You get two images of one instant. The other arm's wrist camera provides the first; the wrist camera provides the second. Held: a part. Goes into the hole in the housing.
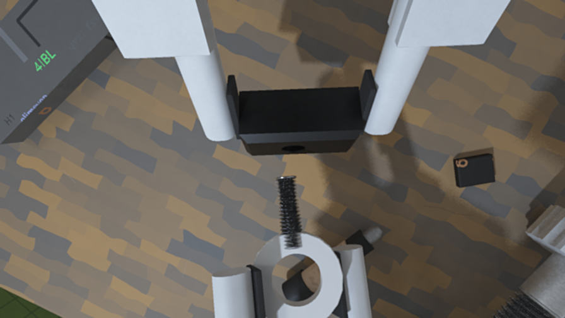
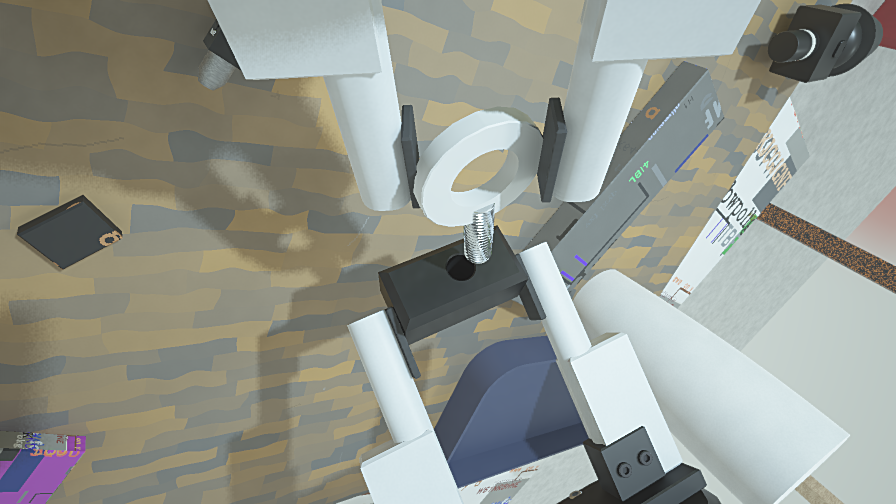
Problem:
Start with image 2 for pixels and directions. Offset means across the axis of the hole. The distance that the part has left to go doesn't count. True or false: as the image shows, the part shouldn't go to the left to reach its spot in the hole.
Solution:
False

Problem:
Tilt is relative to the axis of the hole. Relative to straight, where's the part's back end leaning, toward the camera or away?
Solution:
It's leaning away from the camera.

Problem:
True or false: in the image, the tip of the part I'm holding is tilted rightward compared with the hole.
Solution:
True
